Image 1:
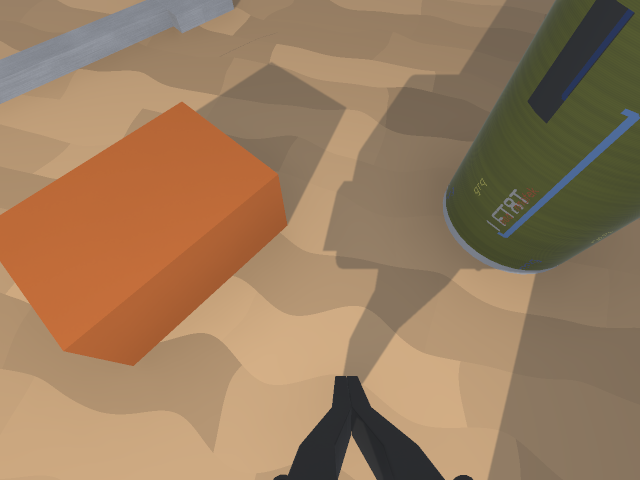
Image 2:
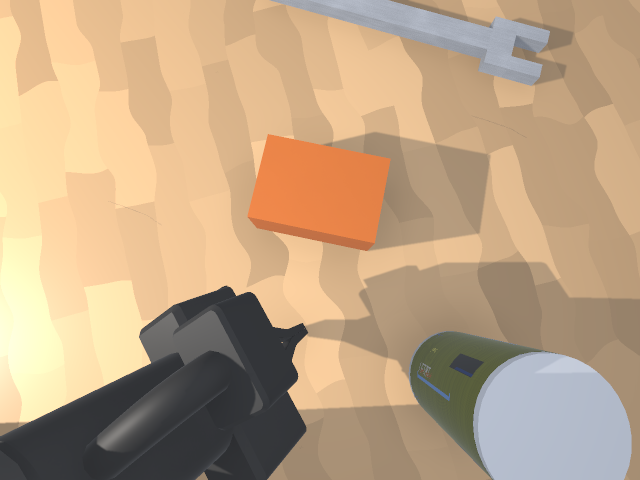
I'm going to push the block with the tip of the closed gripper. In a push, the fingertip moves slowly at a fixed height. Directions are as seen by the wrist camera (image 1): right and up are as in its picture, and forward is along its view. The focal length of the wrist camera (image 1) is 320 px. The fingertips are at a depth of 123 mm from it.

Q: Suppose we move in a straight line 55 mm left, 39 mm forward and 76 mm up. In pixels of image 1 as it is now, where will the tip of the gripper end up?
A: (232, 203)

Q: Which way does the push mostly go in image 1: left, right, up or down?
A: up

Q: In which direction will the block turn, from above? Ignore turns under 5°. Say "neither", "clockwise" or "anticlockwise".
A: anticlockwise
